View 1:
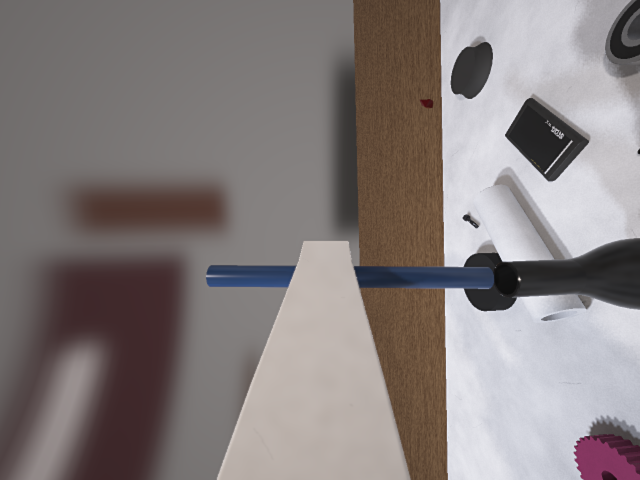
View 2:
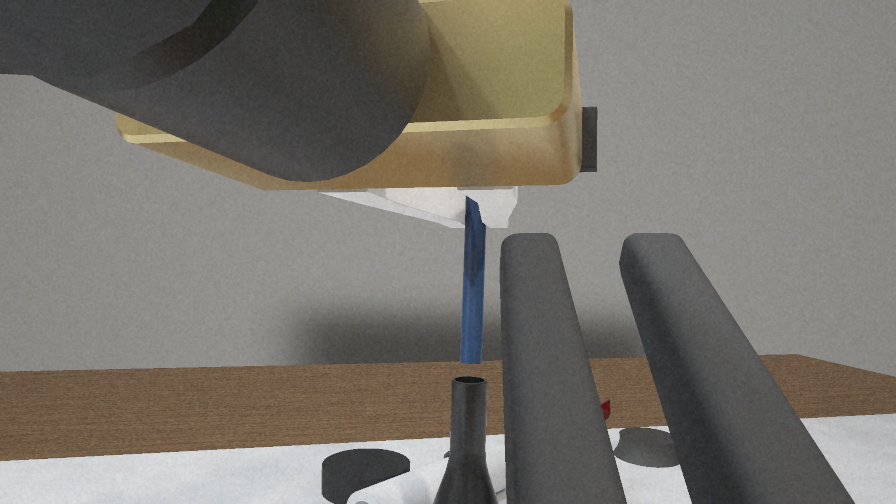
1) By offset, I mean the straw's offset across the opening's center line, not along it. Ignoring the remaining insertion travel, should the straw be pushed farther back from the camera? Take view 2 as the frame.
No.

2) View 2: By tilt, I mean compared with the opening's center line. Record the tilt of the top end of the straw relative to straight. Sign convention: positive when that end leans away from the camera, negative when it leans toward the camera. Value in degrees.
5.7°

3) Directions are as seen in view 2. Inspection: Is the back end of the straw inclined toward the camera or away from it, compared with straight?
The back end is inclined 5.7° away from the camera.

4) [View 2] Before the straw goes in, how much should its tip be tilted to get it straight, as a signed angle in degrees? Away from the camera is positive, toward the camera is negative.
+5.7°
